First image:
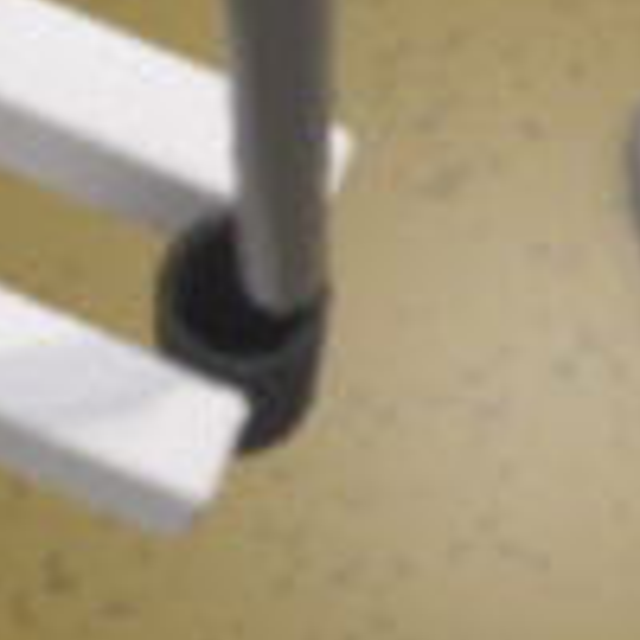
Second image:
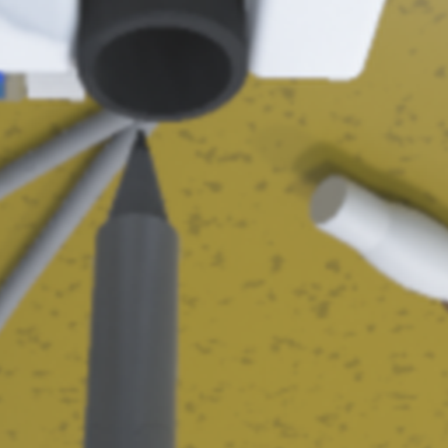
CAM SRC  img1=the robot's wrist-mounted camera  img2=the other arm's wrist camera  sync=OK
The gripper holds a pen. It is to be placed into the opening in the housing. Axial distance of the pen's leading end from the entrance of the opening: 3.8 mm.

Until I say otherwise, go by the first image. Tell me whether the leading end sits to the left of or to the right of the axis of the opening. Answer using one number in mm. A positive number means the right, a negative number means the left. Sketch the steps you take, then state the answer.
Leading end at x=284, y=313, opening at x=242, y=290
Gap along the axis ≈ 3.8 mm
Pushed straight in, it lands at x=283, y=326
Its miss has a component of 43.4 px to the right
Scale that way ≈ 10.04 px/mm
Offset = 43.4 / 10.04 = 4.3 mm
=> 4.3

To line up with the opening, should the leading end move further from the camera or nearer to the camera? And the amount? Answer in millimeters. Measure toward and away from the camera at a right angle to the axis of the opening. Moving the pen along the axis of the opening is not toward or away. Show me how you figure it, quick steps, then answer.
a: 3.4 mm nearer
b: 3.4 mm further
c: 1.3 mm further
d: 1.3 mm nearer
The first image: leading end at x=284, y=313, opening at x=242, y=290
The second image: leading end at x=140, y=131, opening at x=162, y=72
Let g be the gap along the axis, d the offset away from the first image's camera, and s the offset to the right in the first image
s ≈ 4.3 mm
In the first image it looks -2.0 mm out along the axis: 0.33 g + 0.94 d - 0.02 s = -2.0
In the second image it looks 6.1 mm out along the axis: 0.77 g - 0.15 d + 0.62 s = 6.1
Solving: g = 3.8 mm, d = -3.4 mm
=> b

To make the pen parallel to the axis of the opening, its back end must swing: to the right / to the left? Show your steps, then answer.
Leading end at x=284, y=313
50 mm back along its center line: x=280, y=111
If it were straight, that would be at x=308, y=108
The difference has a component of 27.7 px to the left
At about 12.64 px/mm, that's 27.7 / 12.64 = 2.2 mm
Its back end leans asin(2.2 / 50) = 3° that way, so its leading end points to the right
=> right
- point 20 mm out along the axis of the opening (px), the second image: x=163, y=236
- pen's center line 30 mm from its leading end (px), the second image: x=131, y=385
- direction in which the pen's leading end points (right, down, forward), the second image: [0.05, -0.76, 0.65]
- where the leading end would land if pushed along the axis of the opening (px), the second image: x=141, y=102

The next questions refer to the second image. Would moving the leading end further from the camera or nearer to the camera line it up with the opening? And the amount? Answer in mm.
nearer, 5.0 mm

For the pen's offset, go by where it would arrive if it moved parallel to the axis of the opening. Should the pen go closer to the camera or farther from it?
Closer

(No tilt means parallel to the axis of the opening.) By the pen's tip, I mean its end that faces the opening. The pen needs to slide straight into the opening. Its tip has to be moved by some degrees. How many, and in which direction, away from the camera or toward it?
2 degrees, toward the camera.

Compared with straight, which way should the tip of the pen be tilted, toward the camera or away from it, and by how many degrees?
Toward the camera, 2°
